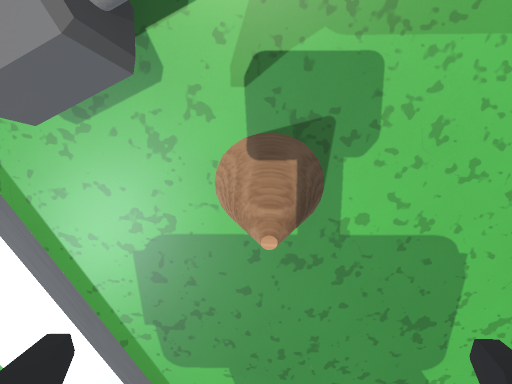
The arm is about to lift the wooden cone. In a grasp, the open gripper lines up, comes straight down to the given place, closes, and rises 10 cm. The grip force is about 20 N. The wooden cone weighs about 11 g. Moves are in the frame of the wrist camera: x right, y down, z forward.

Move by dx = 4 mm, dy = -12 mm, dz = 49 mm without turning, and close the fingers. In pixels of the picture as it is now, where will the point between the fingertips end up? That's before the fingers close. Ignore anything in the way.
[276, 255]

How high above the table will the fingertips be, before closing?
22 mm

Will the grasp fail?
Yes.
